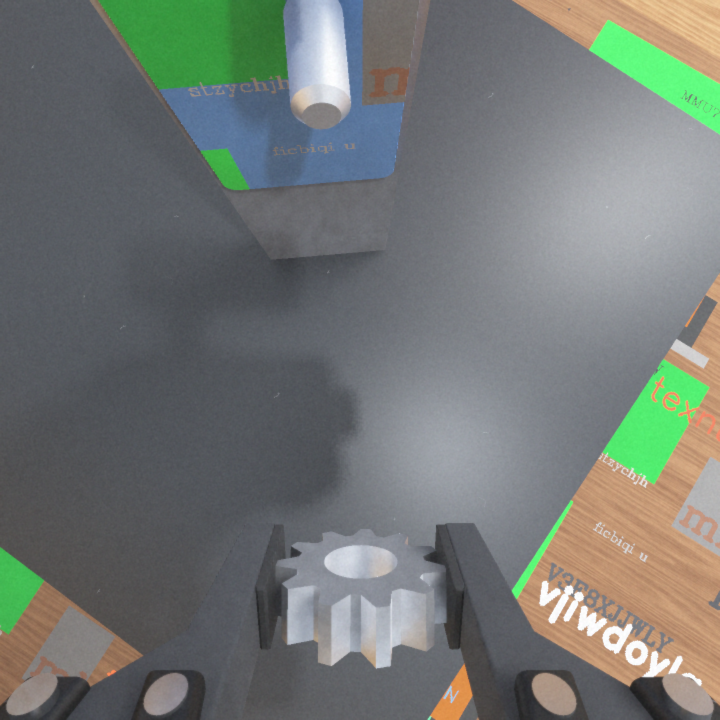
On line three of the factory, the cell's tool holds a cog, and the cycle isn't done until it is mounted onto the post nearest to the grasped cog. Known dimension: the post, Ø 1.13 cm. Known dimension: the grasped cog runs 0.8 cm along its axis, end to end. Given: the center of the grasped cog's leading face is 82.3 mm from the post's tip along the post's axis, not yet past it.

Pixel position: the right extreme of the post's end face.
(341, 115)
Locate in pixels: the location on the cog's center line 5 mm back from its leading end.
(360, 588)
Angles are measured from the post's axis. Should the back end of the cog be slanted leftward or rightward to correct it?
It should be slanted rightward.
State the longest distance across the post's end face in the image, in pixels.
40
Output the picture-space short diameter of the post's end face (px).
27
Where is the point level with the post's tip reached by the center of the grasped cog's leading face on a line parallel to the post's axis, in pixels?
(324, 128)
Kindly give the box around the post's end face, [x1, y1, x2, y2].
[301, 102, 341, 129]
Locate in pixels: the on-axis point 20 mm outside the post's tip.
(330, 220)
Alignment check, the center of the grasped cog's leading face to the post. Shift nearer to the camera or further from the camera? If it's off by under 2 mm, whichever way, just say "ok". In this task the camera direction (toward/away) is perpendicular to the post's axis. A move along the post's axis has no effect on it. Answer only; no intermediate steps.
Nearer
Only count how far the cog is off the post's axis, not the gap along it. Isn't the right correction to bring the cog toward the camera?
Yes
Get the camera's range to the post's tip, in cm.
8.8 cm
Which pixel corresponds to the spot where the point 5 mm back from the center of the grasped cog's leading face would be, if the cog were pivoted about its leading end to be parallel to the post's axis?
(363, 588)
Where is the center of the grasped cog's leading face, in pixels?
(360, 560)
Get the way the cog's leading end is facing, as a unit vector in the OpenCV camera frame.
[0.00, -1.00, 0.04]
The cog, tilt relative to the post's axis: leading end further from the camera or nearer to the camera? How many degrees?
1.6° nearer
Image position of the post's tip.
(321, 116)
